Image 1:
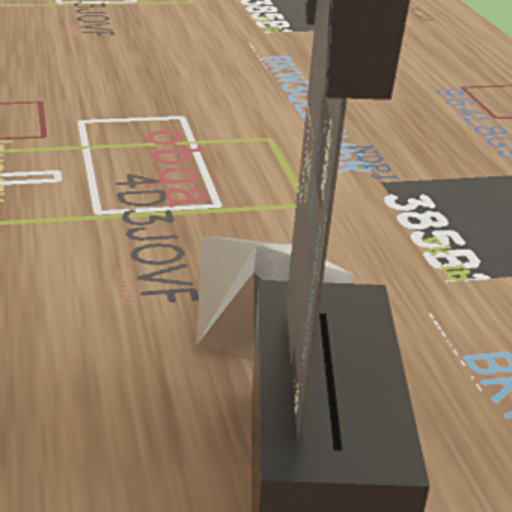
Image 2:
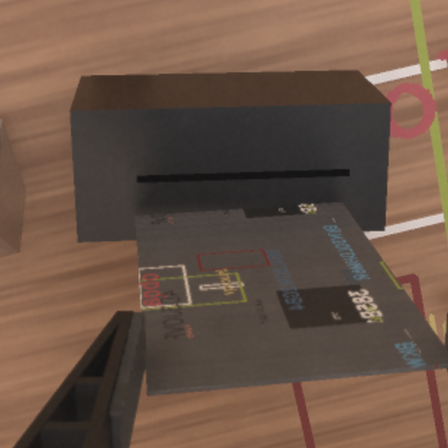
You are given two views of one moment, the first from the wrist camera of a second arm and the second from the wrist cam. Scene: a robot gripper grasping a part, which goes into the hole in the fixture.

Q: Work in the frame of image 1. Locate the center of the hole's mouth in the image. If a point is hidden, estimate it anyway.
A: (329, 375)
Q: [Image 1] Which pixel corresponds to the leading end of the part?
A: (293, 365)
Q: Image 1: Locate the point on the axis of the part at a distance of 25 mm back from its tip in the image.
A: (303, 276)
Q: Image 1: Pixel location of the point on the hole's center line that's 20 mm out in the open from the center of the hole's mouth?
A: (338, 304)
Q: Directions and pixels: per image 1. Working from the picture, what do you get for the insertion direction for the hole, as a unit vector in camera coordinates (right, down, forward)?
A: [-0.04, 0.78, 0.62]
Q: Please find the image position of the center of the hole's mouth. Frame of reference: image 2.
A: (244, 175)
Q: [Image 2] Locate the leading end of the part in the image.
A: (239, 210)
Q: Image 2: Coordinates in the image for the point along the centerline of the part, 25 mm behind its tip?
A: (253, 246)
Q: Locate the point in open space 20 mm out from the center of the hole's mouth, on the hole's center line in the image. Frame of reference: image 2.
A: (252, 202)
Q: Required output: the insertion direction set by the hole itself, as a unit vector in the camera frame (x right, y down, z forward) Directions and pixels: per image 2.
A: [-0.10, -0.30, 0.95]
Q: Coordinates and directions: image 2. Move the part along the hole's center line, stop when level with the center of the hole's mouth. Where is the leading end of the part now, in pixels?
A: (239, 208)
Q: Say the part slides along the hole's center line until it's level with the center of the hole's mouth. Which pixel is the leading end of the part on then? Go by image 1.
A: (292, 370)
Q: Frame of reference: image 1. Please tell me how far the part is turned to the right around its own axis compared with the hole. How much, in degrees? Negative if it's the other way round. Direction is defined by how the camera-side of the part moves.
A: 1
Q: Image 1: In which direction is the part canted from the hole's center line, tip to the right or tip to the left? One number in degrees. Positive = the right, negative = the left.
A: -1
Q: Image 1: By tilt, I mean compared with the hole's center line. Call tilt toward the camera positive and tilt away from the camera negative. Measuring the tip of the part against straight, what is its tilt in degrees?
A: -2°
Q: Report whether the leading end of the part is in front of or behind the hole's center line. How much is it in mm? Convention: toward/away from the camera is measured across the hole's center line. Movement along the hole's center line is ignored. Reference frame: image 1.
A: 0.3 mm behind
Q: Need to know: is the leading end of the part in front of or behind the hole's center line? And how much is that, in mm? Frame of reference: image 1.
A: 0.3 mm behind
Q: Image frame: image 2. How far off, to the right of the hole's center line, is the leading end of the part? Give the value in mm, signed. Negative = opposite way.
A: -3.5
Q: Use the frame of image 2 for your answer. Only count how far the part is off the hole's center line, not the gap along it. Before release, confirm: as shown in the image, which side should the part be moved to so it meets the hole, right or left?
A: Right
